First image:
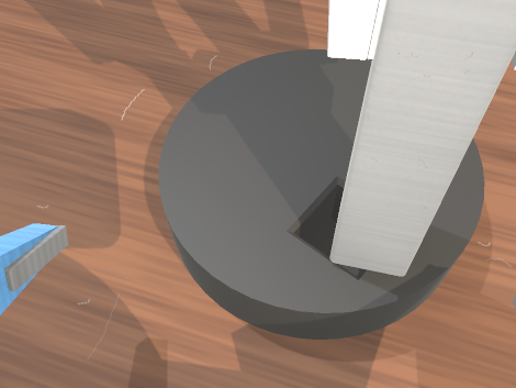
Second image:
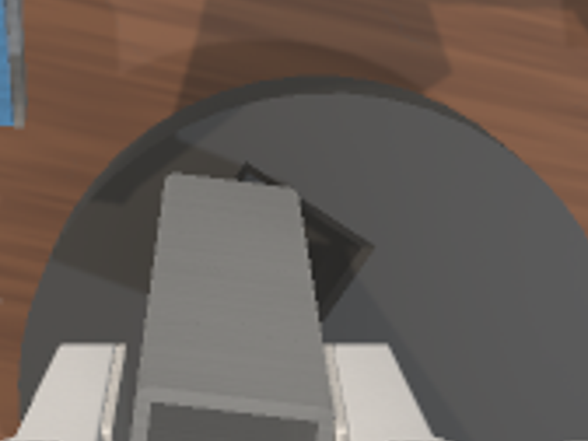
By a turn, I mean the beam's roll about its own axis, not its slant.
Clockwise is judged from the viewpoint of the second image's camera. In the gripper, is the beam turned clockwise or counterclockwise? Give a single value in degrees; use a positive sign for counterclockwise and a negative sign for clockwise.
-7
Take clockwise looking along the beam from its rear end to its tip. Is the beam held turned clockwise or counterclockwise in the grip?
Clockwise
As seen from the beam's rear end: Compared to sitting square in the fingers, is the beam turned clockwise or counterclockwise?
Clockwise
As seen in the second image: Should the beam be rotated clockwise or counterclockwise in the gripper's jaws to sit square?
Counterclockwise
